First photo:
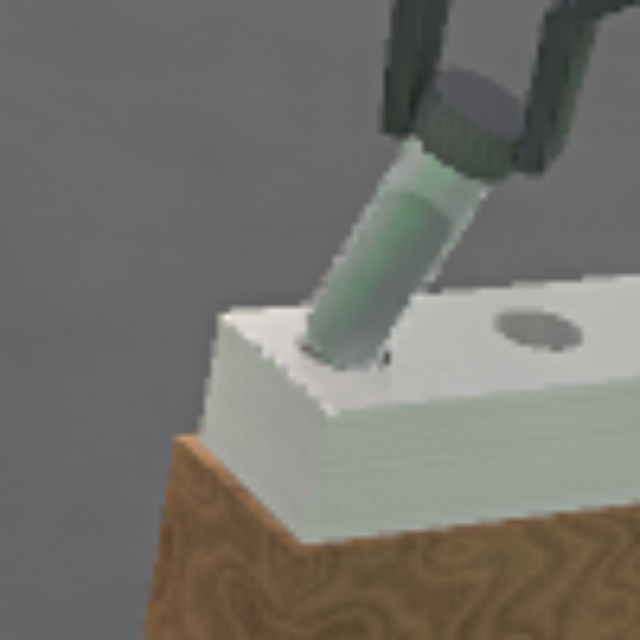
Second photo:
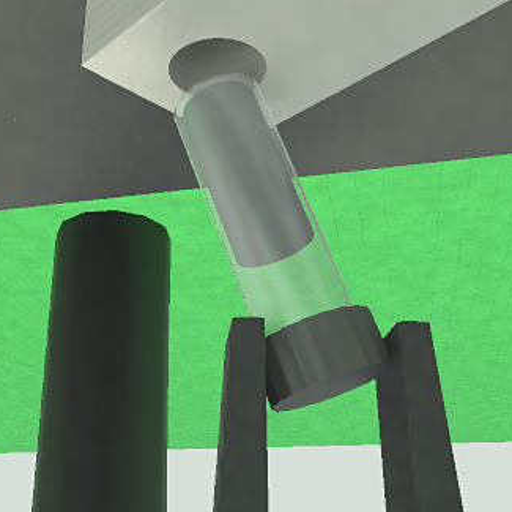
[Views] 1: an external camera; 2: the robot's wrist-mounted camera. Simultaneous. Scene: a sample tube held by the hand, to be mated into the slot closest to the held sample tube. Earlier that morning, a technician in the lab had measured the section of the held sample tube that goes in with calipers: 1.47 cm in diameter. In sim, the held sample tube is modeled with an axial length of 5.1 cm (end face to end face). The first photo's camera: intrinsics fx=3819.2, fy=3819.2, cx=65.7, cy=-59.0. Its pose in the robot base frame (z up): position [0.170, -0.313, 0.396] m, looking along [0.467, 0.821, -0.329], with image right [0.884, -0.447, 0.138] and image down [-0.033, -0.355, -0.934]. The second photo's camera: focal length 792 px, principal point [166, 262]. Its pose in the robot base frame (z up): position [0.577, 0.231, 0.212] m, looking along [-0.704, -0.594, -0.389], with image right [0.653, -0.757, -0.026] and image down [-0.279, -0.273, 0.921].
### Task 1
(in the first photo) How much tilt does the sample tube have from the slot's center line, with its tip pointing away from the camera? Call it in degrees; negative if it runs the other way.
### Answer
6

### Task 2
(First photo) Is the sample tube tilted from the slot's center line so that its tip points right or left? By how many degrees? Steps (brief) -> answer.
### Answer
Tip at [337, 344]
50 mm back along its center line: [483, 107]
If it were straight, that would be at [387, 61]
The difference has a component of 101.9 px right
At about 6.35 px/mm, that's 101.9 / 6.35 = 16.0 mm
Its rear end leans asin(16.0 / 50) = 19° that way, so its tip points left
=> left, 19 degrees

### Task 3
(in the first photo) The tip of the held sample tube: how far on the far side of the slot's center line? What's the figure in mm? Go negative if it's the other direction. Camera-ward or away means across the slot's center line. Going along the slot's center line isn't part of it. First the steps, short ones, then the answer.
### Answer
The first photo: tip at [337, 344], slot at [344, 348]
The second photo: tip at [214, 98], slot at [217, 70]
Let g be the gap along the axis, d the offset away from the first photo's camera, and s the offset to the right in the first photo
s ≈ -1.3 mm
In the first photo it looks 0.4 mm out along the axis: 0.91 g + 0.42 d = 0.4
In the second photo it looks 4.6 mm out along the axis: 0.8 g - 0.58 d - 0.11 s = 4.6
Solving: g = 2.4 mm, d = -4.3 mm
=> -4.3
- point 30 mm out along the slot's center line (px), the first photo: [374, 181]
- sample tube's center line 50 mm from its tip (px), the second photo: [330, 383]
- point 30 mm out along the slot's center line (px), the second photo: [217, 240]
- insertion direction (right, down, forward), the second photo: [0.03, -0.92, 0.39]
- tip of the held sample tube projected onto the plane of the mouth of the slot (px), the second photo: [214, 86]
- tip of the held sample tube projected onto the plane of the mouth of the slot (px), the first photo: [334, 357]

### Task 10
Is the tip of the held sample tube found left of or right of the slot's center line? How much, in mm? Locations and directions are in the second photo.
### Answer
left, 0.5 mm

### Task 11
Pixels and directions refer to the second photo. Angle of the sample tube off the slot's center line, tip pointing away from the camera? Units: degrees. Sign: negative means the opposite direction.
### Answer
-2

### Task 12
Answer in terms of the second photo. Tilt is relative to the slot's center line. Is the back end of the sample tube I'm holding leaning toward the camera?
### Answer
No.
